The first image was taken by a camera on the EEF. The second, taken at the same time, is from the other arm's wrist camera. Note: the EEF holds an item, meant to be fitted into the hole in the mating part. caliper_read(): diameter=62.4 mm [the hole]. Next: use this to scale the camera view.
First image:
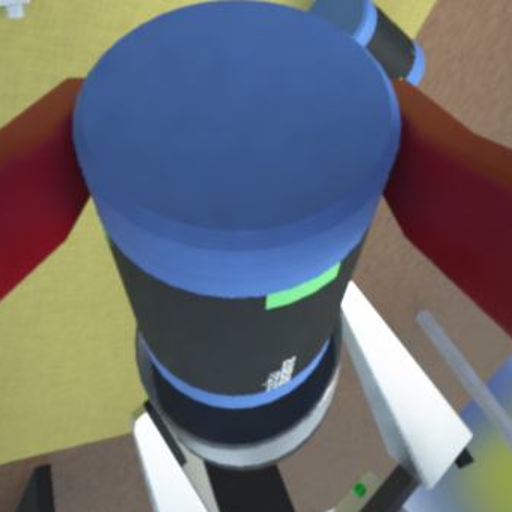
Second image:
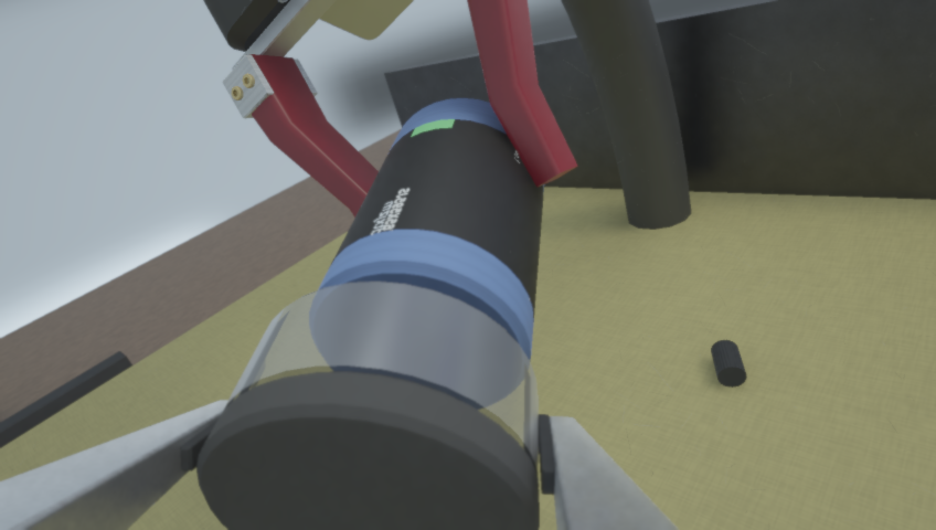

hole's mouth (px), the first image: (238, 322)
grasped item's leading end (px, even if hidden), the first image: (237, 296)
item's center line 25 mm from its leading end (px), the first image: (237, 257)
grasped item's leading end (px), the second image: (416, 352)
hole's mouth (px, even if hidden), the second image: (397, 388)
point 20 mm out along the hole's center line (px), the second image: (411, 328)
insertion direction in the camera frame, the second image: [-0.10, 0.61, -0.79]
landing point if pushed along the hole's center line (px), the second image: (407, 393)
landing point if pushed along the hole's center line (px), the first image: (240, 313)
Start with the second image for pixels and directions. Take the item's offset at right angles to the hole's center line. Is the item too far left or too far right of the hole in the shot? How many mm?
Right, 2 mm
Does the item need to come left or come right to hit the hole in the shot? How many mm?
Left, 2 mm
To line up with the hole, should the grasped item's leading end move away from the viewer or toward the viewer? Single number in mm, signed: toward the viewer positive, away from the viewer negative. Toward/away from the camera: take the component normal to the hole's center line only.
1
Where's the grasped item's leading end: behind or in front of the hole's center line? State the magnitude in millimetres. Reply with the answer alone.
1 mm behind
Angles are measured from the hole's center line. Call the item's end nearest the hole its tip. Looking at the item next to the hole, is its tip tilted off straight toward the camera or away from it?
Its tip is tilted off away from the camera.
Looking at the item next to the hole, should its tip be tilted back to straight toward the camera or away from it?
Its tip should be tilted back toward the camera.
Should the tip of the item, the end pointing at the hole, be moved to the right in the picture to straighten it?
Yes
